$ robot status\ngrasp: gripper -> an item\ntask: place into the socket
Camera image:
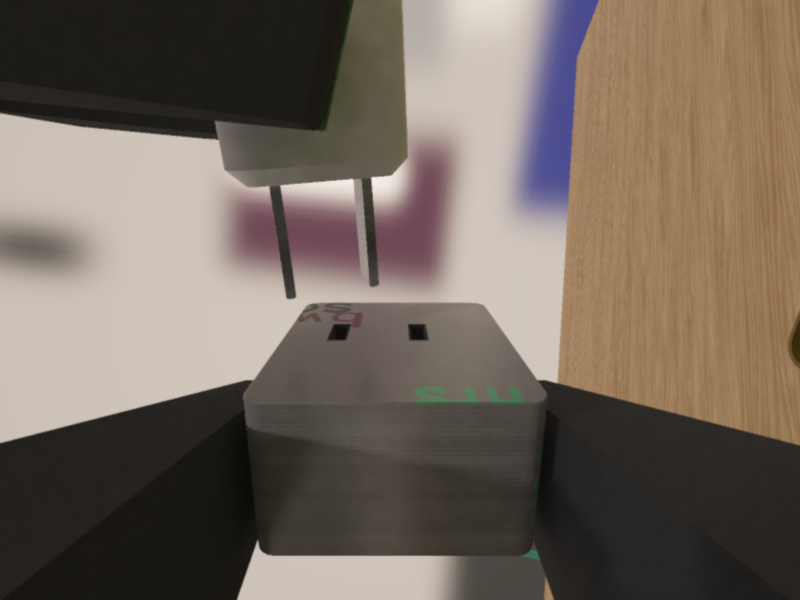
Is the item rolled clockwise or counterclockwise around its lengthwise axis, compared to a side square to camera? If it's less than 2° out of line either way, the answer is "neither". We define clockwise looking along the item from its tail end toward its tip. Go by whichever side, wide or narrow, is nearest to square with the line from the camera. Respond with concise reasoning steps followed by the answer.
Across its tip, its midline runs from [285, 293] to [374, 280]
Square to the camera, that would run from [285, 291] to [375, 282]
So it's rolled about 6° counterclockwise
Final answer: Counterclockwise

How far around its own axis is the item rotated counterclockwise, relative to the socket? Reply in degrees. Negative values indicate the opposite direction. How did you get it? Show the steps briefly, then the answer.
Across its tip, its midline runs from [285, 293] to [374, 280]
Matched to the socket, that would run from [286, 289] to [375, 284]
So it's rolled about 16° counterclockwise
Final answer: 16

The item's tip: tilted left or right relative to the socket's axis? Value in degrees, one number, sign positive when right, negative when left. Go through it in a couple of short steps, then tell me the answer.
Tip at [331, 287]
20 mm back along its center line: [316, 155]
If it were straight, that would be at [325, 154]
The difference has a component of 8.6 px left
At about 7.0 px/mm, that's 8.6 / 7.0 = 1.2 mm
Its tail end leans asin(1.2 / 20) = 3° that way, so its tip points right
Final answer: 3

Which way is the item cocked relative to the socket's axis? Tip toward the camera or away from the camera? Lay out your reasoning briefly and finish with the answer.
If it were straight, the item would be seen about 76° from end-on
It's seen about 70° from end-on
Its tail end leans 76 - 70 = 6° toward the camera, so its tip points away from the camera
Final answer: Away

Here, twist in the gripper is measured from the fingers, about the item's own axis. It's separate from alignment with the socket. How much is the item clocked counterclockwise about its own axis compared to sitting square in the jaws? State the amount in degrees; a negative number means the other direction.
16
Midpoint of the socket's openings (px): [378, 331]
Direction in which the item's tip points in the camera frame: [0.05, 0.93, 0.36]
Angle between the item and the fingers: 72°

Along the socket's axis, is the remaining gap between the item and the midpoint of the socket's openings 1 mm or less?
No
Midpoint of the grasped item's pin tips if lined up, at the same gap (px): [378, 287]
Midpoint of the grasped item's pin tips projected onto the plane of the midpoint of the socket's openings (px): [332, 331]
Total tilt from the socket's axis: 7°
